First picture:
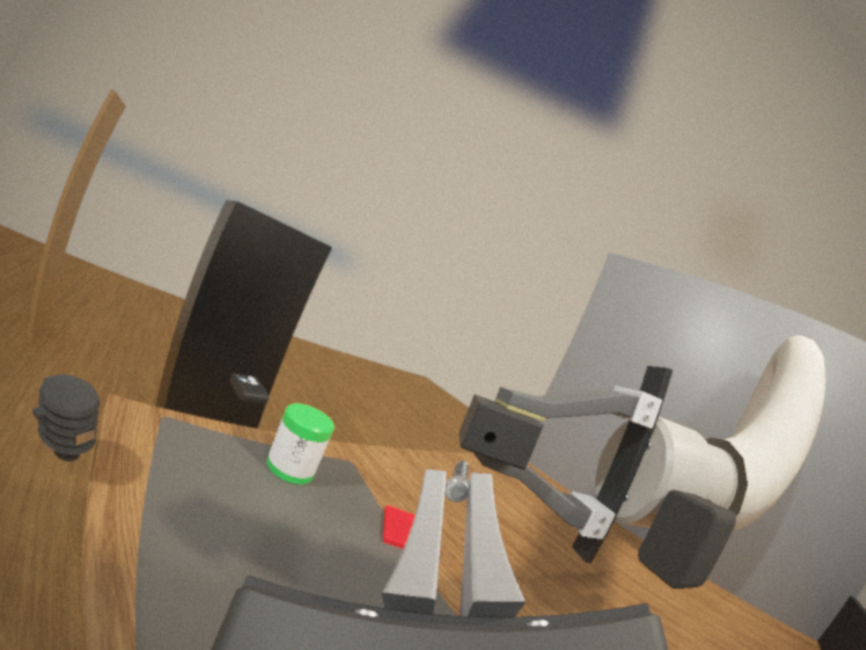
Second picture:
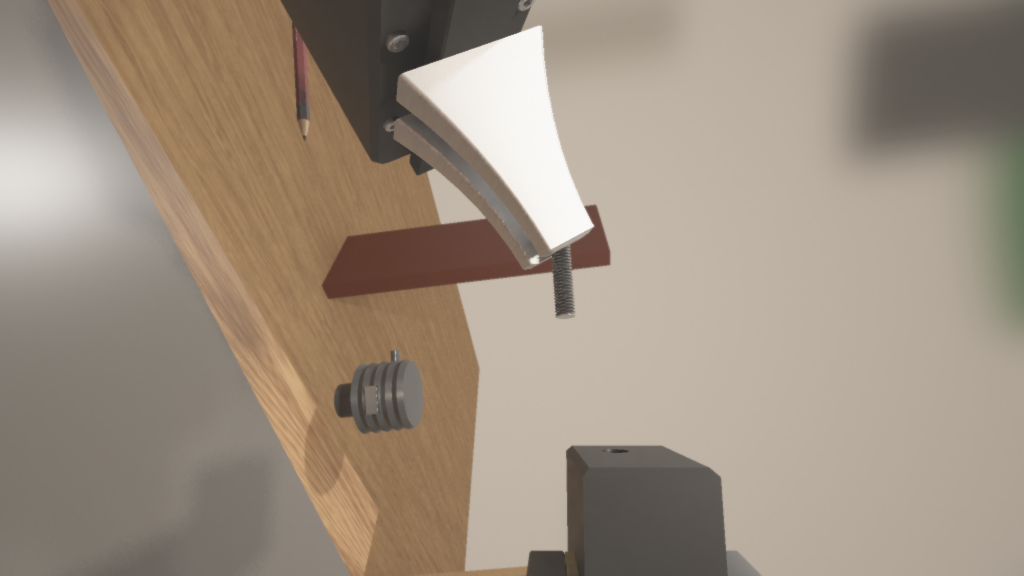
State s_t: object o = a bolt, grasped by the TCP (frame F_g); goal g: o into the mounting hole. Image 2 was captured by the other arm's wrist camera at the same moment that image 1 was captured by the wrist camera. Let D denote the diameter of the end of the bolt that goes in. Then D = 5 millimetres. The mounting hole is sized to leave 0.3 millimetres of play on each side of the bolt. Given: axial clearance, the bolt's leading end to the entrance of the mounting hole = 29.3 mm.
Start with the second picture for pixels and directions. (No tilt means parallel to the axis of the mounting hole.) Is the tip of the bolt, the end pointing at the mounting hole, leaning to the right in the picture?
Yes

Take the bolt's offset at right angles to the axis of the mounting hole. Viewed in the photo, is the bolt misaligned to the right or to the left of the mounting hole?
Left

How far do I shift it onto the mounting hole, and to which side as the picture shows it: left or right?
10 mm to the right

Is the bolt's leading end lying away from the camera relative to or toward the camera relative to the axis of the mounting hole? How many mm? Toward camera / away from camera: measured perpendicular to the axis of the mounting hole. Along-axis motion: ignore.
9 mm away

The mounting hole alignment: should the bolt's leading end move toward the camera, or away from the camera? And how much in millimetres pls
9 mm toward

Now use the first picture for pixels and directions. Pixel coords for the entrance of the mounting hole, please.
(490, 437)

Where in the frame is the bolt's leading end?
(462, 466)

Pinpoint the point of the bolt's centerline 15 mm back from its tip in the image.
(459, 480)

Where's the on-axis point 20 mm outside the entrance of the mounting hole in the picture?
(495, 448)

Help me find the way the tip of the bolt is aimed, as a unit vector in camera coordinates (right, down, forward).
[0.14, 0.08, 0.99]

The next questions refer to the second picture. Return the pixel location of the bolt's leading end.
(565, 317)

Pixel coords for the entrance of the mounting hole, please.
(615, 450)

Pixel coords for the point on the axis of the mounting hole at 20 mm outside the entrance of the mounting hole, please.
(611, 353)

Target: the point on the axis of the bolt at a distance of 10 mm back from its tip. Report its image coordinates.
(562, 276)

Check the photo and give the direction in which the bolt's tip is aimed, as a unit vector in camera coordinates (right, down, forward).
[0.05, 0.97, -0.25]

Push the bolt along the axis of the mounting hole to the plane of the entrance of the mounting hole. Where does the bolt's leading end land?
(567, 444)

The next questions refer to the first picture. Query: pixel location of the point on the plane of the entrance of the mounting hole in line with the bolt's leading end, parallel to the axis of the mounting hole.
(460, 447)

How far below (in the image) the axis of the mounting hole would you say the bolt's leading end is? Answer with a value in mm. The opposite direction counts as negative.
4

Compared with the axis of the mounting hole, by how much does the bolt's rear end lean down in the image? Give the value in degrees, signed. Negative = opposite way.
1
